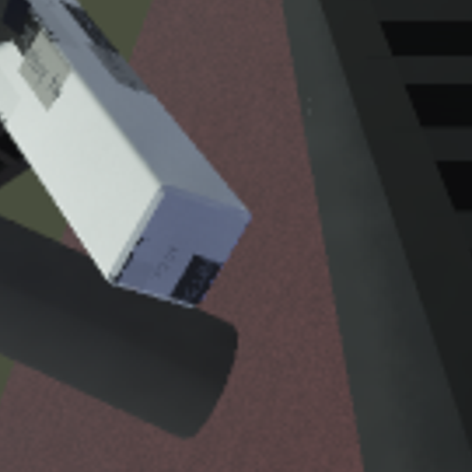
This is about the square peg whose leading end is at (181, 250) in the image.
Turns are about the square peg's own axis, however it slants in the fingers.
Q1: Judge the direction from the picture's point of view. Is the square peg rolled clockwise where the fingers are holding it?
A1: No
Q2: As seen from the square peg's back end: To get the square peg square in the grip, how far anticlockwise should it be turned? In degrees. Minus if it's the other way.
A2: 15.0
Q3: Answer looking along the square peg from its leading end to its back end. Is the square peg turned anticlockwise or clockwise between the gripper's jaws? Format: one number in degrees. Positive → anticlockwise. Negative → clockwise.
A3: 15.0
